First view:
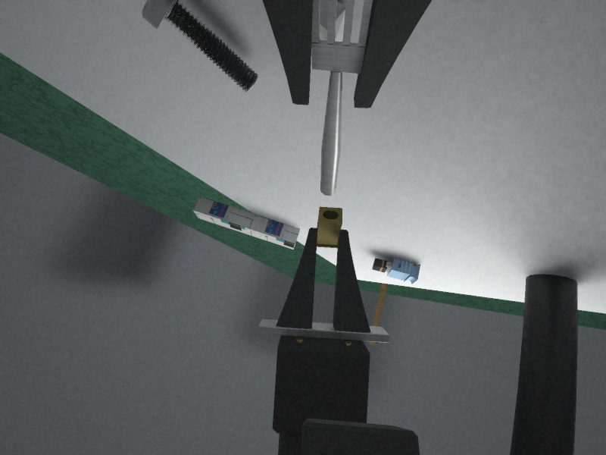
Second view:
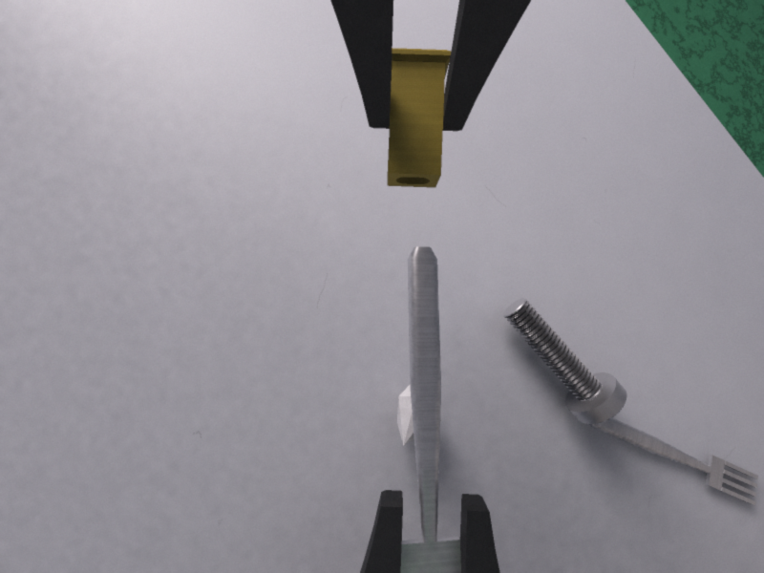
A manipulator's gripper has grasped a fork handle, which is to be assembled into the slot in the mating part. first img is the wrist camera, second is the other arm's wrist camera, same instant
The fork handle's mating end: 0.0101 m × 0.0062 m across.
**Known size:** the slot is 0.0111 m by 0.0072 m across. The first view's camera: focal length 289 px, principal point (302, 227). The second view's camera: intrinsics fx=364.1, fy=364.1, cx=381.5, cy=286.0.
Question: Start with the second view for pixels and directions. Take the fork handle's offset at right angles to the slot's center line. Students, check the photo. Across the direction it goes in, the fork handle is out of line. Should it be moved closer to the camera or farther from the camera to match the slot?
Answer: Closer
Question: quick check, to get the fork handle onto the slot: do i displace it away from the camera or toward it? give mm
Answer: toward the camera, 3.5 mm
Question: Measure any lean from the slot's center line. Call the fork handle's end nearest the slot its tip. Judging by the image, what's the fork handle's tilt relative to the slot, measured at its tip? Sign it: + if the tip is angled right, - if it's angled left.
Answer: -4°
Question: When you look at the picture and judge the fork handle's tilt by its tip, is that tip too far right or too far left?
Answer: The tip is too far left.
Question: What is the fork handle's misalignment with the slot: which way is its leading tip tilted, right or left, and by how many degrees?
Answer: Left, 4 degrees
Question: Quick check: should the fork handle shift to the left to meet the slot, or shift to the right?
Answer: It should shift to the left.
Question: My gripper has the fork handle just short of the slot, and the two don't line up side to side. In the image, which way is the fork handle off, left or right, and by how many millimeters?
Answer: Right, 4.0 mm
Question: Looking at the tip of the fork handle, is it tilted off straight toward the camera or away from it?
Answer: Away
